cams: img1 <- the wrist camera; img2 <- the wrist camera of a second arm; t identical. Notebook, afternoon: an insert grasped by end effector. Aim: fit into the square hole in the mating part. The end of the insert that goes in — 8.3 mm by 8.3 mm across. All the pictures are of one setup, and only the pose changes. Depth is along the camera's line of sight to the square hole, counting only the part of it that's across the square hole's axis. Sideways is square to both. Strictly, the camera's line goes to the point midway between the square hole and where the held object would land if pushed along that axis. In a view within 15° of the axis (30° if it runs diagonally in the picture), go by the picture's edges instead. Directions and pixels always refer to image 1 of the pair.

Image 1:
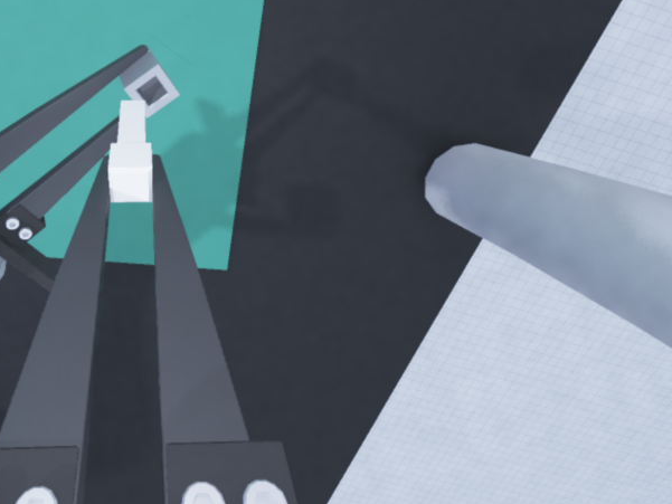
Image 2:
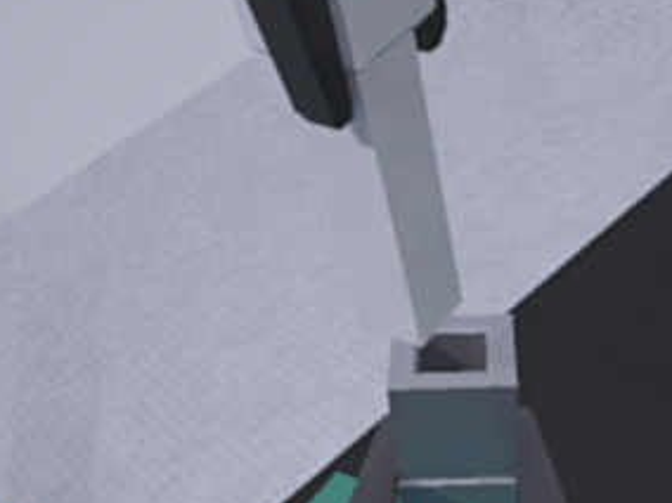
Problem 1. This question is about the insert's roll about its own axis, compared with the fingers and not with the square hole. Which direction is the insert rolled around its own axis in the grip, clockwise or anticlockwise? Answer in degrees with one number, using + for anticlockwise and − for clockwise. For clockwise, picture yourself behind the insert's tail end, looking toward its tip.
0

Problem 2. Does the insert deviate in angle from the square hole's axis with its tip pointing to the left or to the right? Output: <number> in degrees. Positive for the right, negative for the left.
+10

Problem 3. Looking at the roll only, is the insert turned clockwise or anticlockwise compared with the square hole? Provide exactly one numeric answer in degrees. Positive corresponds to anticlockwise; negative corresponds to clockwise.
-33

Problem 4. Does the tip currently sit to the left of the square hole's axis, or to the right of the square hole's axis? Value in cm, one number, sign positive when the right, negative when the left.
-0.9
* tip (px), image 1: (133, 110)

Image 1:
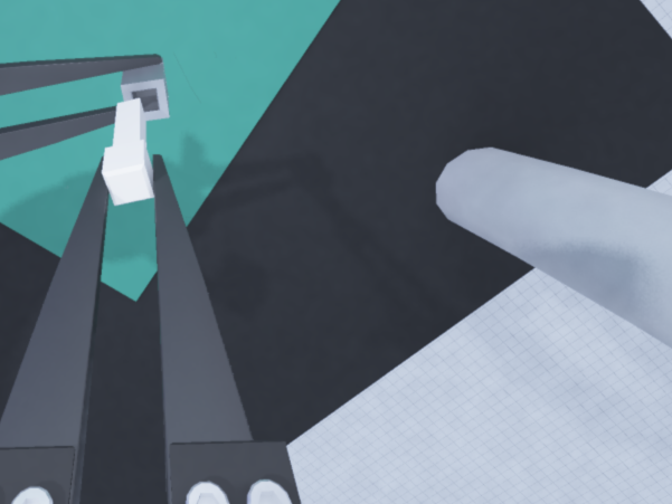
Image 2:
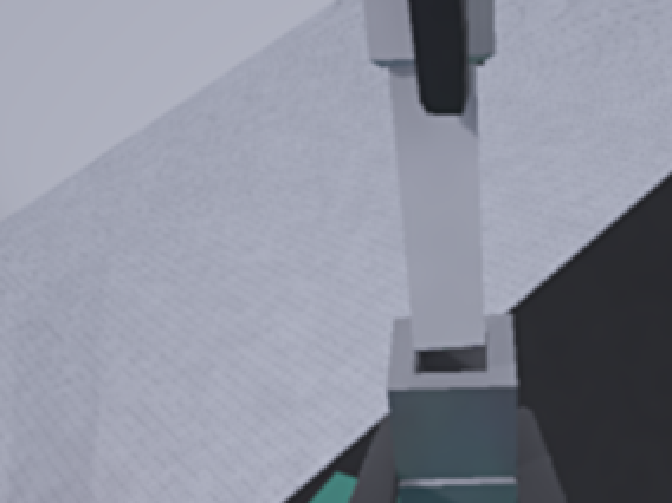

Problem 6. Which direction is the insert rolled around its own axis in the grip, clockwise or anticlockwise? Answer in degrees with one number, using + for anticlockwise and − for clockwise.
+14

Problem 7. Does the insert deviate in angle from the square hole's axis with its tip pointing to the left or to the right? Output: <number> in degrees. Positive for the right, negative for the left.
-2

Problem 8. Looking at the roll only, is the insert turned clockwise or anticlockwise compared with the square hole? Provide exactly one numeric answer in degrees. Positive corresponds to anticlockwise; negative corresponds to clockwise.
+5

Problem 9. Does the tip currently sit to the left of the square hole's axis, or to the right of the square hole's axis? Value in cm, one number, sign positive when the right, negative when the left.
-0.5

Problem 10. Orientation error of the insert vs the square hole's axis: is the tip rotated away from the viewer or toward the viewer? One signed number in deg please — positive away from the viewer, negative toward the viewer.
0
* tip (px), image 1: (131, 110)
